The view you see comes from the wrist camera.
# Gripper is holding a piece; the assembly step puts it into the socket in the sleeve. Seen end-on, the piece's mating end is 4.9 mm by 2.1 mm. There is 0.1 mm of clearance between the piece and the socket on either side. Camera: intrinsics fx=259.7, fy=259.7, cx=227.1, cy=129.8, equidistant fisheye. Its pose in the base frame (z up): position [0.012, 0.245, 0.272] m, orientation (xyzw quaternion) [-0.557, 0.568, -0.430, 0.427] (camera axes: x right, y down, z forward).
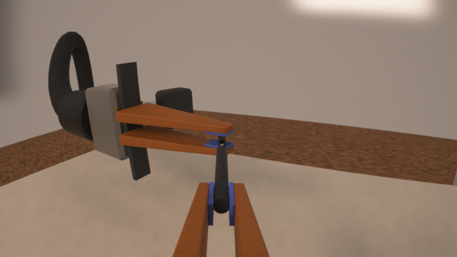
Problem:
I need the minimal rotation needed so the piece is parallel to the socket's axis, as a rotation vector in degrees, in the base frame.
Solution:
[0, 0, 0]

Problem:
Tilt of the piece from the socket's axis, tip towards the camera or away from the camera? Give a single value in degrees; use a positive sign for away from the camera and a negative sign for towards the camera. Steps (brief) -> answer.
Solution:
Tip at (221,146)
50 mm back along its center line: (221,183)
If it were straight, that would be at (221,183)
The difference has a component of 0.0 px towards the camera
At about 1.81 px/mm, that's 0.0 / 1.81 = 0.0 mm
Its back end leans asin(0.0 / 50) = 0° that way
Answer: 0

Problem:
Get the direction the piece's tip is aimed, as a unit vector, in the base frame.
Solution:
[1.00, 0.00, 0.03]

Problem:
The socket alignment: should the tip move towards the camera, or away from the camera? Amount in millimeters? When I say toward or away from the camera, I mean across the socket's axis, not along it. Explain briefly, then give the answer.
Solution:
Tip at (221,146), socket at (221,143)
Gap along the axis ≈ 6.5 mm
Pushed straight in, it lands at (221,143)
Its miss has a component of 0.0 px away from the camera
Scale that way ≈ 1.38 px/mm
Offset = 0.0 / 1.38 = 0.0 mm
Answer: 0.0 mm

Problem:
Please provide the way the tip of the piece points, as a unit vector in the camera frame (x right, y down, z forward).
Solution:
[-0.02, -0.30, 0.95]

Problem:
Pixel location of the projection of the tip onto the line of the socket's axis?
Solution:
(221,146)
